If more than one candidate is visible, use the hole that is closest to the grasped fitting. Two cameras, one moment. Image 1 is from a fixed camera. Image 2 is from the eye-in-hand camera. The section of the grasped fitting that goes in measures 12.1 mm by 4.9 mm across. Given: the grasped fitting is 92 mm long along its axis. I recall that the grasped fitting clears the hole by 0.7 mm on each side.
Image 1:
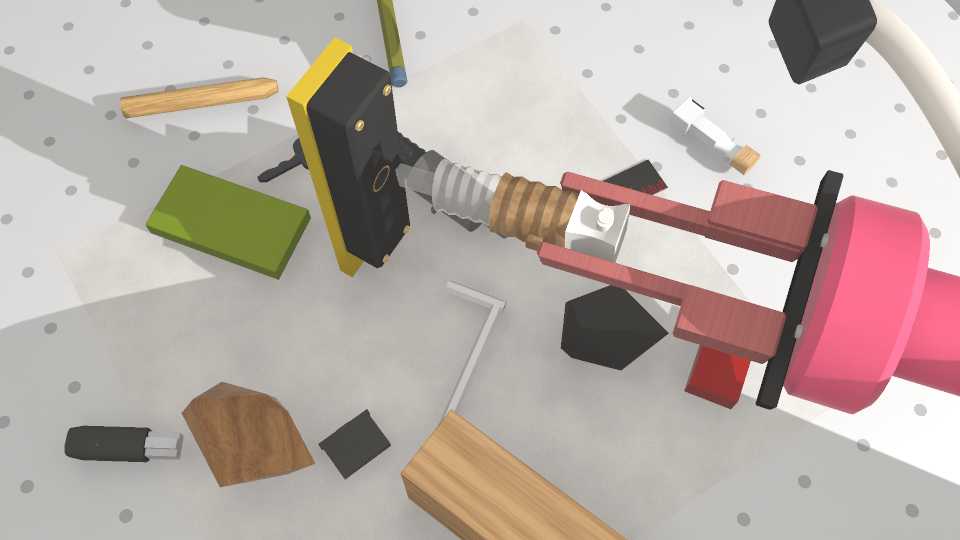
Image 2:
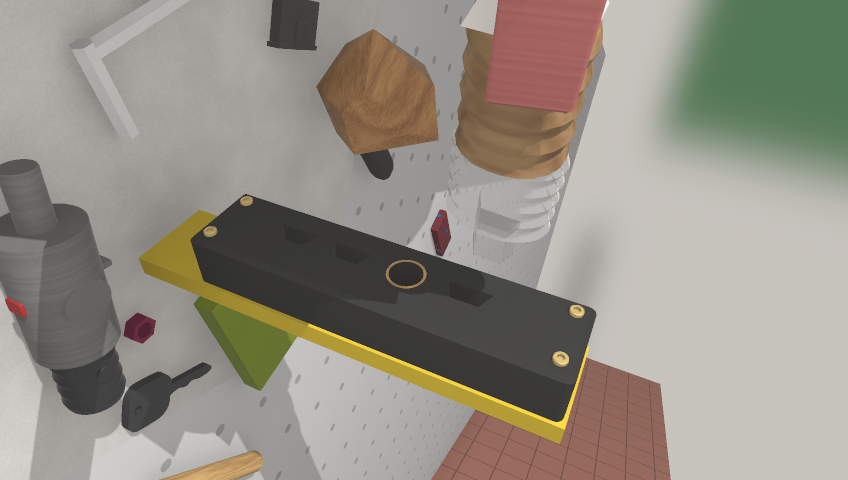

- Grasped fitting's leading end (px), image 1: (399, 173)
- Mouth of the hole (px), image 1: (377, 153)
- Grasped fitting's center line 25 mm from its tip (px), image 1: (457, 190)
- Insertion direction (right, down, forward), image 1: [-0.86, -0.47, 0.21]
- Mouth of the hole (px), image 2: (467, 295)
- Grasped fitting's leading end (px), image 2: (489, 253)
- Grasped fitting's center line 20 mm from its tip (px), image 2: (498, 206)
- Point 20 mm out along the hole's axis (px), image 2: (473, 244)
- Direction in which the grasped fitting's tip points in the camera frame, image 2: [-0.02, 0.62, 0.79]
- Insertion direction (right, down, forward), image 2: [-0.02, 0.76, 0.65]
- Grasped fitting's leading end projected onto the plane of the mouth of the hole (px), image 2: (484, 288)
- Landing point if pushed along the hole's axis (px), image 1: (369, 157)
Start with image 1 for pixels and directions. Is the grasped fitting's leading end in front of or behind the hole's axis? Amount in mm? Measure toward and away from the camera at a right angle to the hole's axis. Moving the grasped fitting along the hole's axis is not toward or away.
5.2 mm in front
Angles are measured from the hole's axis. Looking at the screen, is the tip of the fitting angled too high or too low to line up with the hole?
Too low
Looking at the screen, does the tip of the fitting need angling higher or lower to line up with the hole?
Higher
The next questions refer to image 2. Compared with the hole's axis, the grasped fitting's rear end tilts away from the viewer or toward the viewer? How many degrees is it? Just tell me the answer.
11° toward
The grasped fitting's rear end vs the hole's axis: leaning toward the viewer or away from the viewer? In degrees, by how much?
11° toward
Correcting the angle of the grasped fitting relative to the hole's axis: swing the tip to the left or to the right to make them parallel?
Right
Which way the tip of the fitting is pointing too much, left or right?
It points too much to the left.
